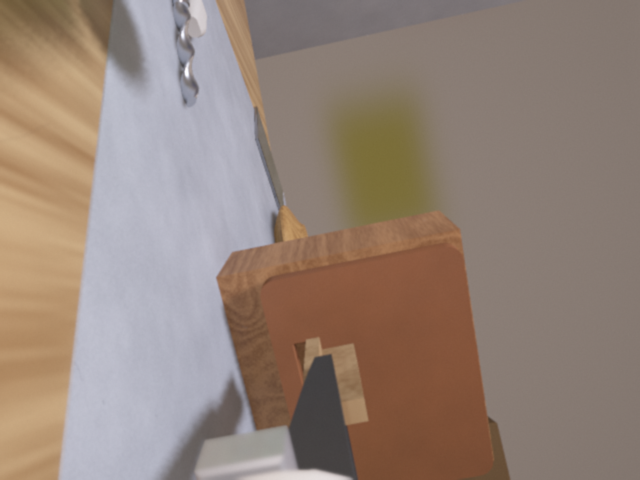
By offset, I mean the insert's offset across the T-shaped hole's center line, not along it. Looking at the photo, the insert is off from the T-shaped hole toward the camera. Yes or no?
Yes
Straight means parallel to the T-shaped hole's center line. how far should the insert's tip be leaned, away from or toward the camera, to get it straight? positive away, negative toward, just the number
-6°
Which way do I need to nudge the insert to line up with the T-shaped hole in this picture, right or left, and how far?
Left, 5 mm
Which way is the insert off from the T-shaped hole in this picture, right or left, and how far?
Right, 5 mm
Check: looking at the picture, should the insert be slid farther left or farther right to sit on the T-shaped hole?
Farther left
